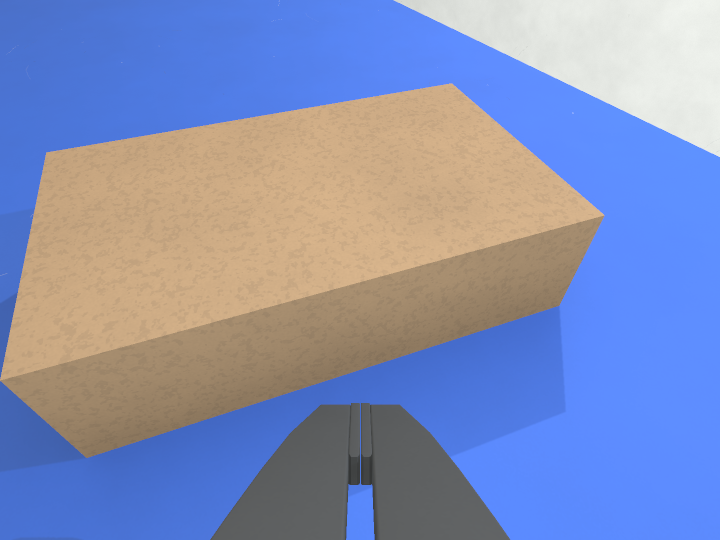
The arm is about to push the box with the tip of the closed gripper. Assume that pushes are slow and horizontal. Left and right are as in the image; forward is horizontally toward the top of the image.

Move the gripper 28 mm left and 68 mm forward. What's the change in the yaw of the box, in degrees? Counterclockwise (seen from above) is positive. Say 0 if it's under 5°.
-15
